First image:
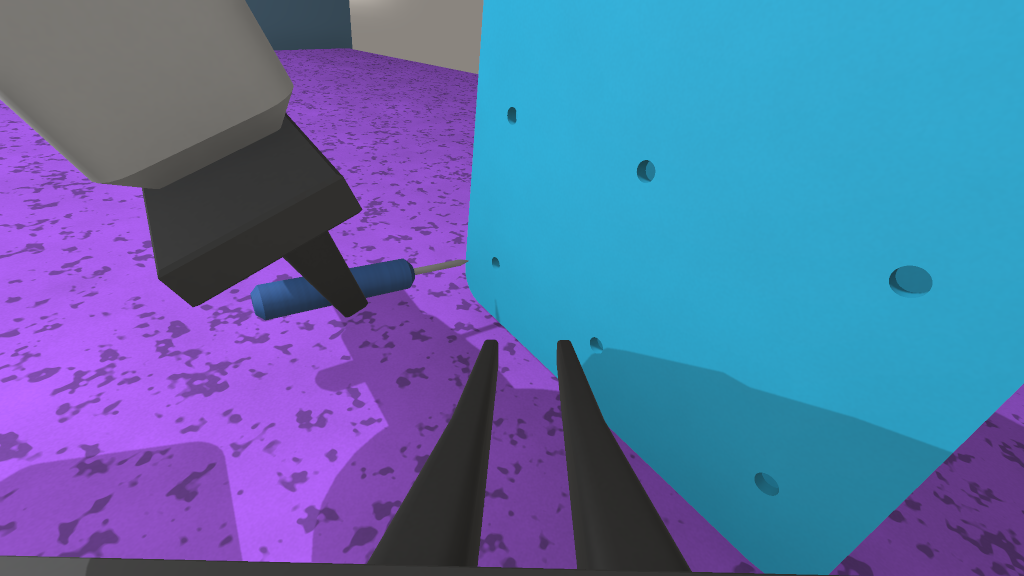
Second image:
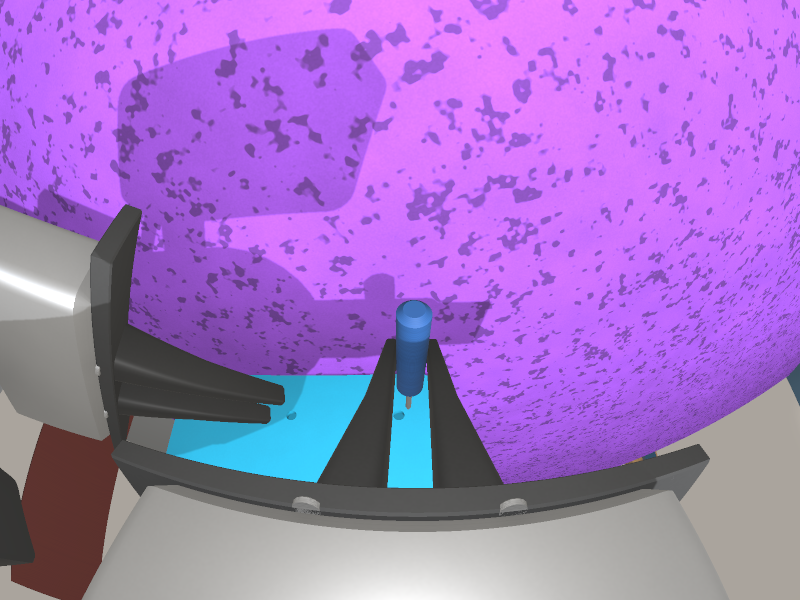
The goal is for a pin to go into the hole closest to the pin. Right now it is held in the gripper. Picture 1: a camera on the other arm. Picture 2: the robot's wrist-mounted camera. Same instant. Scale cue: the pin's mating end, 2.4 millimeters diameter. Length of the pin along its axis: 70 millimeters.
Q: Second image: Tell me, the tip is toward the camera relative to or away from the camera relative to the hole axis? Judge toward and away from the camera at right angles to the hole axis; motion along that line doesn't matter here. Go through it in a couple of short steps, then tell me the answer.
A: The second image: tip at (408, 409), hole at (398, 415)
The first image: tip at (468, 260), hole at (495, 263)
Let g be the gap along the axis, d the offset away from the second image's camera, and s the offset to the right in the second image
s ≈ 4.4 mm
In the second image it looks 2.4 mm out along the axis: 0.39 g + 0.92 d - 0.03 s = 2.4
In the first image it looks 9.4 mm out along the axis: 0.85 g + 0.31 d + 0.43 s = 9.4
Solving: g = 9.3 mm, d = -1.2 mm
=> Toward

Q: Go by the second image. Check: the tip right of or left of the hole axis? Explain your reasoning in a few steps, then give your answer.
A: Tip at (408, 409), hole at (398, 415)
Gap along the axis ≈ 9.3 mm
Pushed straight in, it lands at (408, 417)
Its miss has a component of 9.2 px right
Scale that way ≈ 2.11 px/mm
Offset = 9.2 / 2.11 = 4.4 mm
=> Right

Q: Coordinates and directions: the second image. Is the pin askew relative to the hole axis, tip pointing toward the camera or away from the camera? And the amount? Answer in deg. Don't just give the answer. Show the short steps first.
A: If it were straight, the pin would be seen about 24° from end-on
It's seen about 23° from end-on
Its tail end leans 24 - 23 = 1° toward the camera, so its tip points away from the camera
=> Away, 1 degree

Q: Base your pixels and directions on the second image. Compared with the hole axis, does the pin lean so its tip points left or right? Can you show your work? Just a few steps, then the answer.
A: Tip at (408, 409)
50 mm back along its center line: (412, 348)
If it were straight, that would be at (407, 346)
The difference has a component of 4.5 px right
At about 3.08 px/mm, that's 4.5 / 3.08 = 1.5 mm
Its tail end leans asin(1.5 / 50) = 2° that way, so its tip points left
=> Left

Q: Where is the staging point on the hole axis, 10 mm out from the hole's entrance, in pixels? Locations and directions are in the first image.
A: (472, 269)

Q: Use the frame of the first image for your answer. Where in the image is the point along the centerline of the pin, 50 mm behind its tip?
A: (326, 289)

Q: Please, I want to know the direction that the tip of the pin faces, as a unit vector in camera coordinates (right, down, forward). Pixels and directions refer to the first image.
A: [0.81, -0.21, 0.54]

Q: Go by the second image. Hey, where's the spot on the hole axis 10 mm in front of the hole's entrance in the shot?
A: (398, 406)

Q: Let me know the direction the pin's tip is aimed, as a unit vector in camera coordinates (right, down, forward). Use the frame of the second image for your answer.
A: [-0.01, 0.67, 0.75]

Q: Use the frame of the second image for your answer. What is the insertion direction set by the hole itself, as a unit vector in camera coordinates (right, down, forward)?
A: [0.02, 0.68, 0.73]

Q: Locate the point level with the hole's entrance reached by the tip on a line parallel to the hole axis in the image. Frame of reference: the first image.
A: (489, 255)
